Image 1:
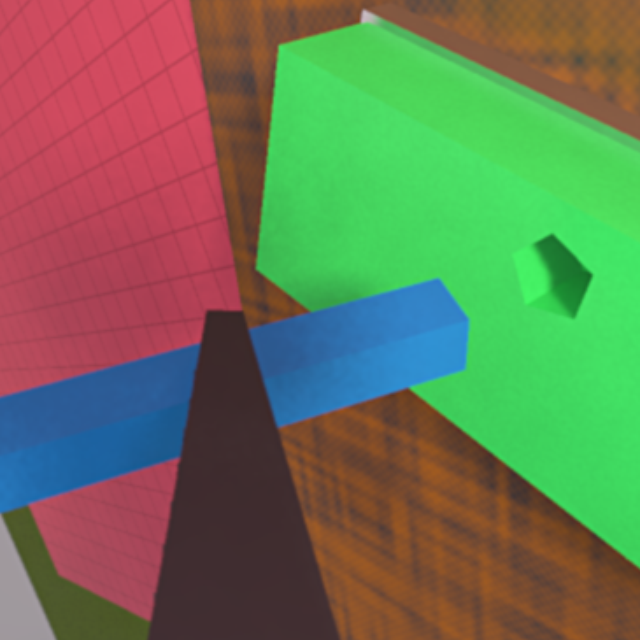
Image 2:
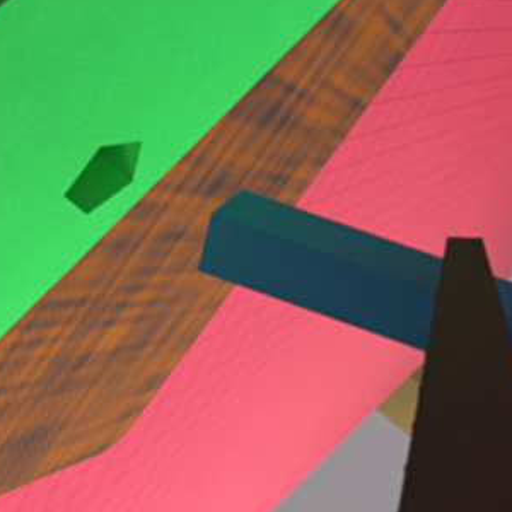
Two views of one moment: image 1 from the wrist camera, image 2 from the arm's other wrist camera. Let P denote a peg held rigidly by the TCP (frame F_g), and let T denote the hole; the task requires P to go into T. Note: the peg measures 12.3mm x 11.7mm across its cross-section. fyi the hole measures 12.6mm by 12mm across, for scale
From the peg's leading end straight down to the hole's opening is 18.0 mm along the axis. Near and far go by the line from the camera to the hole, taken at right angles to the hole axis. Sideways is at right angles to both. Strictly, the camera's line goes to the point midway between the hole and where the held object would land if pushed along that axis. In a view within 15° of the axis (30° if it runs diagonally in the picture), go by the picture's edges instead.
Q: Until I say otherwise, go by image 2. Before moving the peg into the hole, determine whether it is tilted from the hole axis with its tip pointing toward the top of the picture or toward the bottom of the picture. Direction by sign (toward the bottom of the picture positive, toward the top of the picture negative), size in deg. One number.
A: 19

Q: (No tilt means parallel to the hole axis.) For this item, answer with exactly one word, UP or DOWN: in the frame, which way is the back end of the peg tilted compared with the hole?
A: UP

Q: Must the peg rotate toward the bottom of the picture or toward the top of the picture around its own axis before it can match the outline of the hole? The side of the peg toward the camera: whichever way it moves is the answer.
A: Up

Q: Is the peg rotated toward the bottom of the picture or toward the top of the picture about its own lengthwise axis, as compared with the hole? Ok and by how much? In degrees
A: Down, 11°

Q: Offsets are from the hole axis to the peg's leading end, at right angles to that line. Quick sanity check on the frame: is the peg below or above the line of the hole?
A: Above

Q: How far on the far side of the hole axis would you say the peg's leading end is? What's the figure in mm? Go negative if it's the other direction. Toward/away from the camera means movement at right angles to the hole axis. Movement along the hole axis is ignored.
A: -2.0

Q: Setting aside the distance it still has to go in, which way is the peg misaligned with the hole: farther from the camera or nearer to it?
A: Nearer
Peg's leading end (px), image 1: x=444, y=325
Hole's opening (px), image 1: x=550, y=277
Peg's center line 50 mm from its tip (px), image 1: x=67, y=434
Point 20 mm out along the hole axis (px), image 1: x=459, y=332
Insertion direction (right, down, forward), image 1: [0.76, -0.37, 0.53]
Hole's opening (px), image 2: x=105, y=176
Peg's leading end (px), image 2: x=224, y=235
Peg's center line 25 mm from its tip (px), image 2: x=406, y=299
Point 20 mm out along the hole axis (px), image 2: x=221, y=269
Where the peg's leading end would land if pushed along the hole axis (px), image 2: x=119, y=150
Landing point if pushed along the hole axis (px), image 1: x=526, y=277
